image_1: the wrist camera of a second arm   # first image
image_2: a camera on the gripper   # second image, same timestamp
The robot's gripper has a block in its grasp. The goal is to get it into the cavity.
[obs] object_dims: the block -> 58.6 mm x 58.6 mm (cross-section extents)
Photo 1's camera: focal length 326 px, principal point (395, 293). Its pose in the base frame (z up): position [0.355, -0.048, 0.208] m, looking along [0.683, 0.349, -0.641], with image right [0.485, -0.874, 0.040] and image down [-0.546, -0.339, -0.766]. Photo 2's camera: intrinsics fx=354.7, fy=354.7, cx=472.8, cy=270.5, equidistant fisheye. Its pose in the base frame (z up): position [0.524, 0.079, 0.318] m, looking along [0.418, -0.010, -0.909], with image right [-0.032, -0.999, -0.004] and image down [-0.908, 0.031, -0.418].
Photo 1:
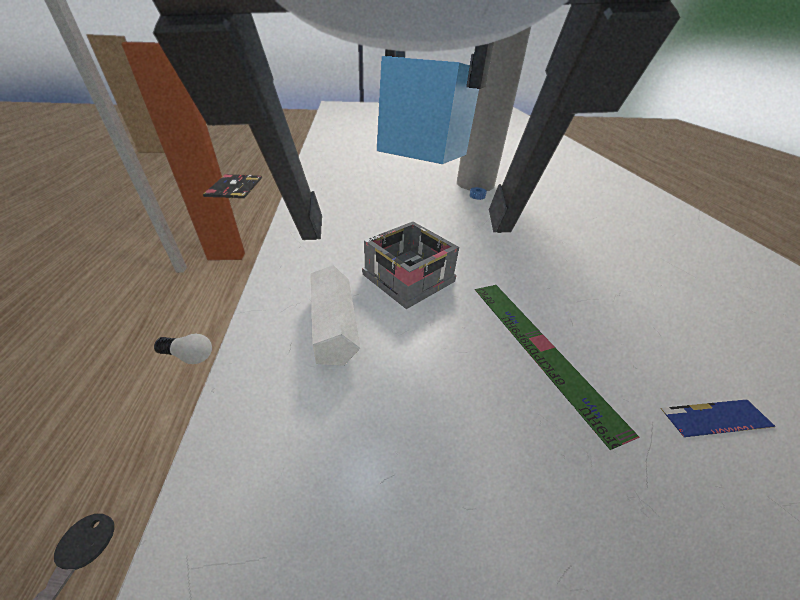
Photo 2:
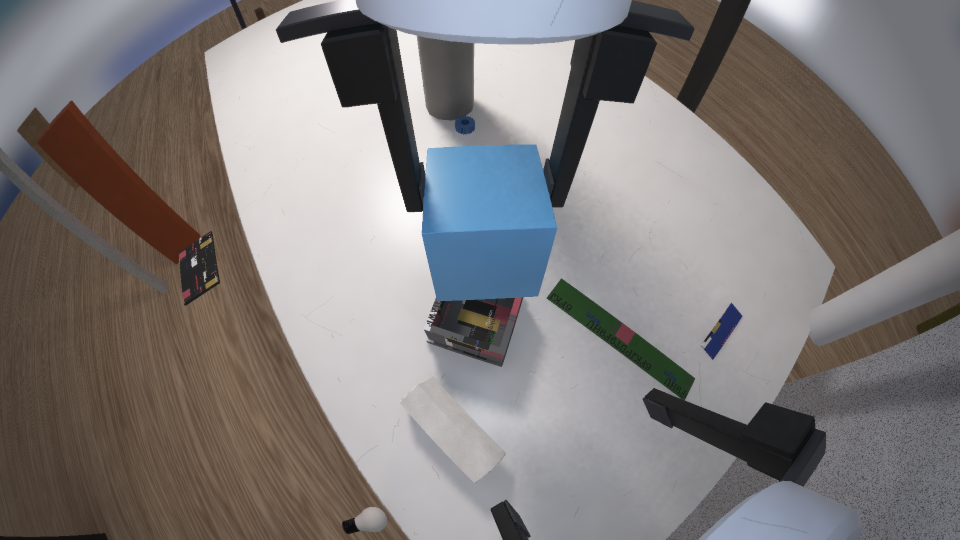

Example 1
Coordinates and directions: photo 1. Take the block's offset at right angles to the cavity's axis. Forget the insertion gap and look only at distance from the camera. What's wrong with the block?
Too close to the camera.

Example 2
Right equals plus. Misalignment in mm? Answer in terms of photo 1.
4 mm

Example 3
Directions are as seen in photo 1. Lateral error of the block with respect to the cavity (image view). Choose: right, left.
Right

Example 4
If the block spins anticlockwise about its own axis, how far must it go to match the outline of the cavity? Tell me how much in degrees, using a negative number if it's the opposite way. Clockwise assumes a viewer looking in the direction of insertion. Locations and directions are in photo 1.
-21

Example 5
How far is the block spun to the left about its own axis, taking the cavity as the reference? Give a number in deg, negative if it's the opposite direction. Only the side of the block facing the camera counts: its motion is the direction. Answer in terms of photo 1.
-21

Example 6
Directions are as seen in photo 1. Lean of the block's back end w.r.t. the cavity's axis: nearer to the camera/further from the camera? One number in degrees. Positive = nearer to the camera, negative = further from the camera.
-7

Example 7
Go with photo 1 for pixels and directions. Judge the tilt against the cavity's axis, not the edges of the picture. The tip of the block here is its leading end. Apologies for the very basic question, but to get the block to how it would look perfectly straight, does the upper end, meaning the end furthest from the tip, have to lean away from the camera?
No
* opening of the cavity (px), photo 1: (411, 243)
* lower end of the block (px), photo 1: (423, 153)
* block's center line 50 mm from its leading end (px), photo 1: (432, 84)
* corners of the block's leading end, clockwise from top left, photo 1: (376, 151), (407, 144), (466, 155), (442, 164)
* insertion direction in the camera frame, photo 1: [-0.04, 0.77, 0.64]
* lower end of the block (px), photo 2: (484, 257)
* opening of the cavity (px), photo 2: (476, 304)
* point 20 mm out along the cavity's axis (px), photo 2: (476, 296)
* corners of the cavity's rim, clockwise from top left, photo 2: (455, 264), (519, 283), (499, 347), (431, 325)
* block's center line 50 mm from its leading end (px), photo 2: (485, 201)
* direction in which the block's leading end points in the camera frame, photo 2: [0.02, 0.53, 0.85]
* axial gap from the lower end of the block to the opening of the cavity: 92 mm
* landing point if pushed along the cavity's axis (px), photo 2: (482, 305)
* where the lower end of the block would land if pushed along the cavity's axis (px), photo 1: (414, 245)
